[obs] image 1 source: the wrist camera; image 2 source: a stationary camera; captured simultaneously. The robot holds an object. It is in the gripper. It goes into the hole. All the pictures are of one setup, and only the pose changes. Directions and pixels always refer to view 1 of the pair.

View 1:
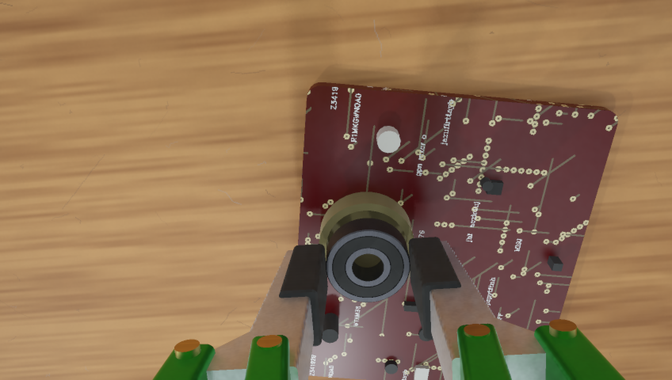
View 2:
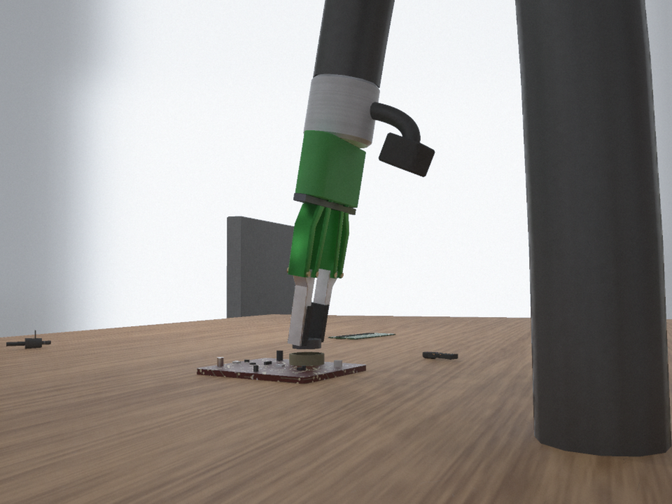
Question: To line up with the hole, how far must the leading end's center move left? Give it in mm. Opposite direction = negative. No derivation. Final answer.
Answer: 0.0
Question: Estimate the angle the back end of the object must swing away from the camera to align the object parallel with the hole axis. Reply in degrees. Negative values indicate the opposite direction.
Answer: 0.0
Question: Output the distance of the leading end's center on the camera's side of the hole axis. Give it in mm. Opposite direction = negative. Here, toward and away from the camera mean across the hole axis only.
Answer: 0.0
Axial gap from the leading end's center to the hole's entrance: 4.5 mm

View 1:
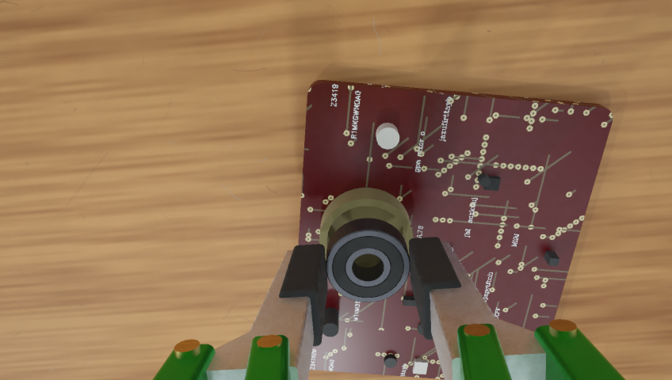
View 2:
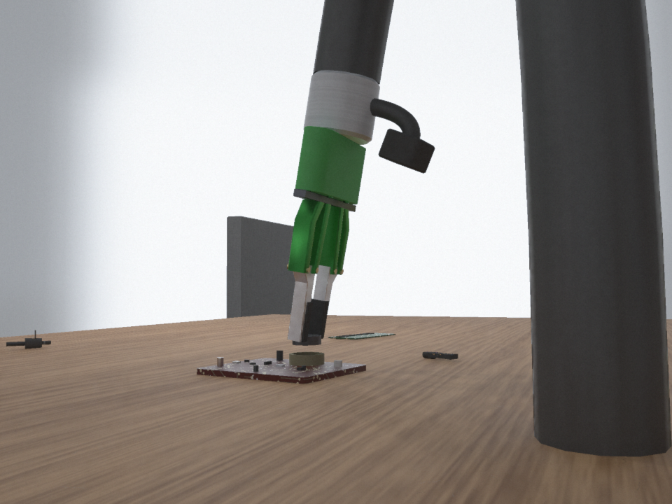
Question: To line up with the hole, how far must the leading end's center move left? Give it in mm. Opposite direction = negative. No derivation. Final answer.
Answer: 0.0
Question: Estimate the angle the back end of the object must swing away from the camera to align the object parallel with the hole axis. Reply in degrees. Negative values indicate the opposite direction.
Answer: 0.0
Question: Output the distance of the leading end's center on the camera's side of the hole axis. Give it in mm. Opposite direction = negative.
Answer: 0.0
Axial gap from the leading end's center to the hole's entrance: 7.5 mm

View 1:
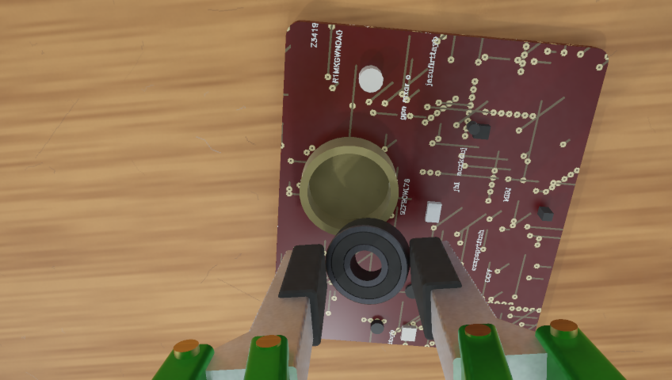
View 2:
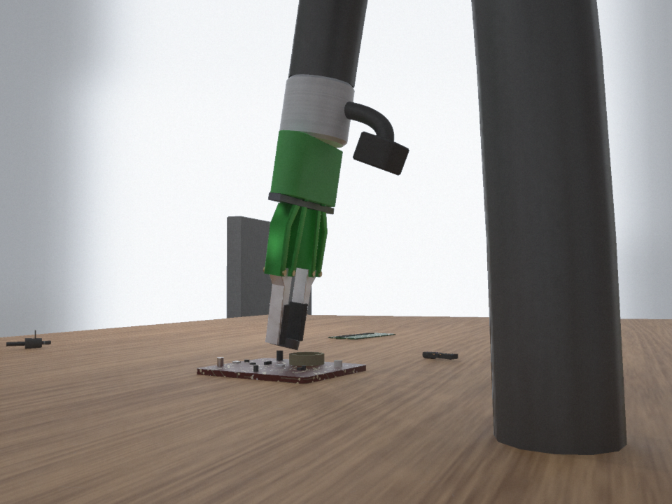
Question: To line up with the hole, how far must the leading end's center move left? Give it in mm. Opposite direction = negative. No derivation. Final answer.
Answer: 5.4
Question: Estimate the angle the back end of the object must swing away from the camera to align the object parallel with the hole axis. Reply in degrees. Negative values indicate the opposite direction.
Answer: 9.7
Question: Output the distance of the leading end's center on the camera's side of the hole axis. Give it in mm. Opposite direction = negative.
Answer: -18.3
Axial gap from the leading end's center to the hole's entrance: 5.3 mm

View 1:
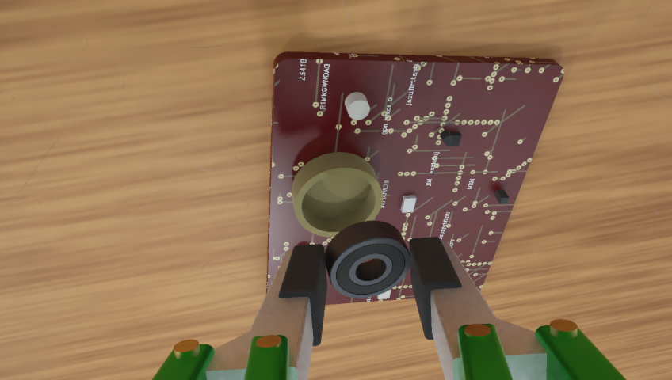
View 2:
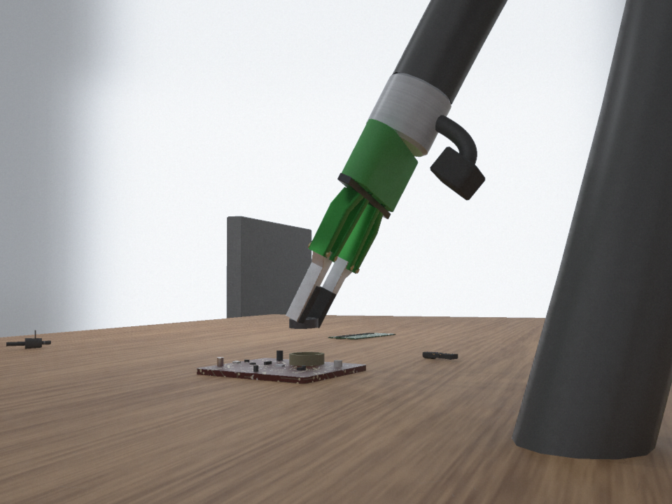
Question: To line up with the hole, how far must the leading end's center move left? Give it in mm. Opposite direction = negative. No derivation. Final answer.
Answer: 3.4
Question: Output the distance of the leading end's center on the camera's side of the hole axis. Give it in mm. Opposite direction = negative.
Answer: -1.6
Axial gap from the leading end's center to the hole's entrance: 21.4 mm
